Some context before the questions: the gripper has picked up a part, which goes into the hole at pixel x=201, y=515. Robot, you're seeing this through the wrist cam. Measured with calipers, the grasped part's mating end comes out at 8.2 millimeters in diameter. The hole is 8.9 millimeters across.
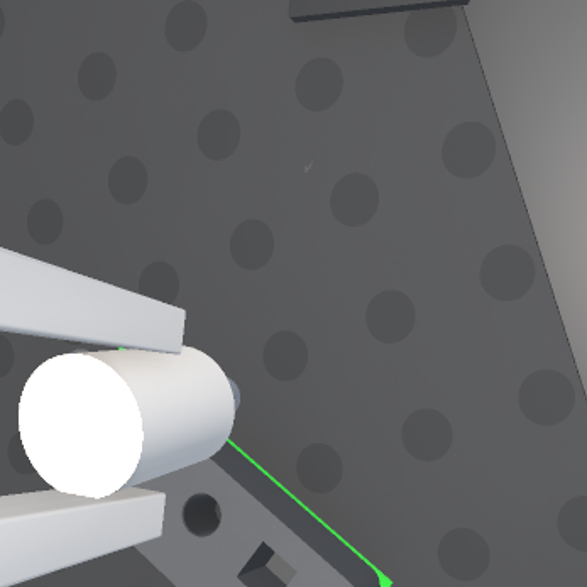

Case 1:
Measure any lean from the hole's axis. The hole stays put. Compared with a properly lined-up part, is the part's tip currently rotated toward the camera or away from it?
The tip is rotated 2° toward the camera.

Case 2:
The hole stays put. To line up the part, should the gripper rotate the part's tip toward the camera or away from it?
Rotate the tip 2° away from the camera.

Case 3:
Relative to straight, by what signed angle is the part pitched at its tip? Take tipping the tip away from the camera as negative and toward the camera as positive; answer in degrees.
+2°

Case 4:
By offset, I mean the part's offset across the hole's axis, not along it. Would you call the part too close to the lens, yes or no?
Yes

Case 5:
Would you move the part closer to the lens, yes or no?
No

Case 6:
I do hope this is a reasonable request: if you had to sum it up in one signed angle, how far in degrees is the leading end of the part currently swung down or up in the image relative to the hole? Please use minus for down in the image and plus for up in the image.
+10°

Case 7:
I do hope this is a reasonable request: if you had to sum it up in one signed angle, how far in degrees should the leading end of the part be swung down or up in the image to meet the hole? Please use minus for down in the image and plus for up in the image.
-10°

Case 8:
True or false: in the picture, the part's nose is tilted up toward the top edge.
True

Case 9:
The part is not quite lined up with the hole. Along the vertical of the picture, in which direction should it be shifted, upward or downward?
Downward

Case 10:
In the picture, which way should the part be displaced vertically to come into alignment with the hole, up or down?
Down
